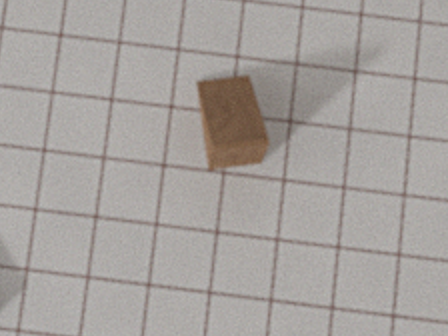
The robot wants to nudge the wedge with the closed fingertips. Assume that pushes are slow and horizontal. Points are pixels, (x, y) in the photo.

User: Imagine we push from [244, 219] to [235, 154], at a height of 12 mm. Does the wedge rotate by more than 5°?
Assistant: No.
